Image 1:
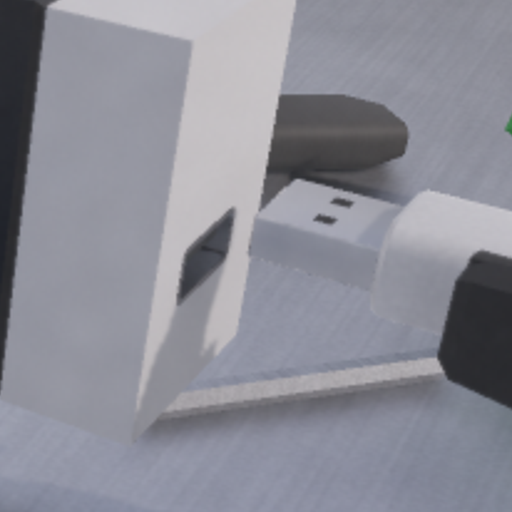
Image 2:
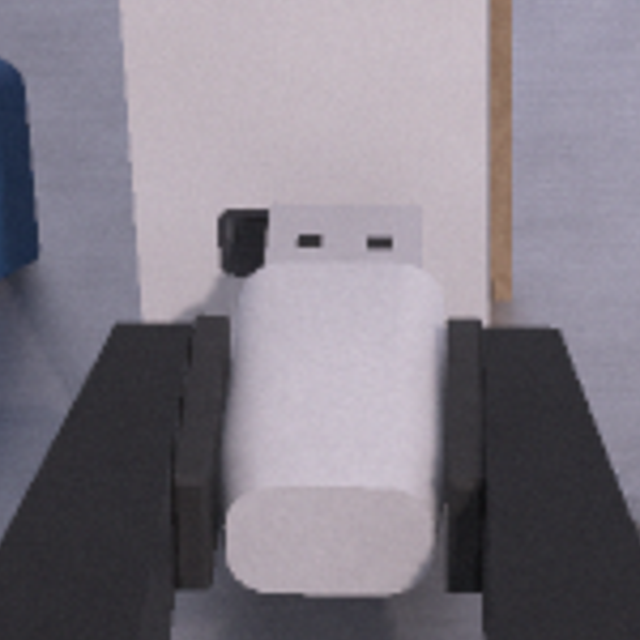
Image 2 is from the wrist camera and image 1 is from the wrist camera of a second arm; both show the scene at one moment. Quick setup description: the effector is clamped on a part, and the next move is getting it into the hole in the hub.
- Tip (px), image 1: [271, 216]
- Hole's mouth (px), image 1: [206, 255]
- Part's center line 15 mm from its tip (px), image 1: [429, 259]
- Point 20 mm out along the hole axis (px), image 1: [413, 316]
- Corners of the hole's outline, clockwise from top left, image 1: [185, 254], [232, 211], [225, 255], [178, 300]
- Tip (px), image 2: [346, 227]
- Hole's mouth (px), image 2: [304, 242]
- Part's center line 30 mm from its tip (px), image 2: [333, 465]
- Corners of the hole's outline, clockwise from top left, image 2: [226, 216], [380, 215], [381, 267], [228, 268]
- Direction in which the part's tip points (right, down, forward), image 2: [-0.01, -0.40, 0.92]
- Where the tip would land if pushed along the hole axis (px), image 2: [348, 196]
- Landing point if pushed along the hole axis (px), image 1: [226, 203]

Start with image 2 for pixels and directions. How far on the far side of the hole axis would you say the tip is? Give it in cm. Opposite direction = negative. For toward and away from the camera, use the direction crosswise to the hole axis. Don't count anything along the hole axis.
-0.5

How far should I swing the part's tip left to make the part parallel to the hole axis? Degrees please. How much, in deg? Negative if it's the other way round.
0

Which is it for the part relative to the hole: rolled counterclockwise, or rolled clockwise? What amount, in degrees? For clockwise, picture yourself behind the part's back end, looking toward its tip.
Clockwise, 2°
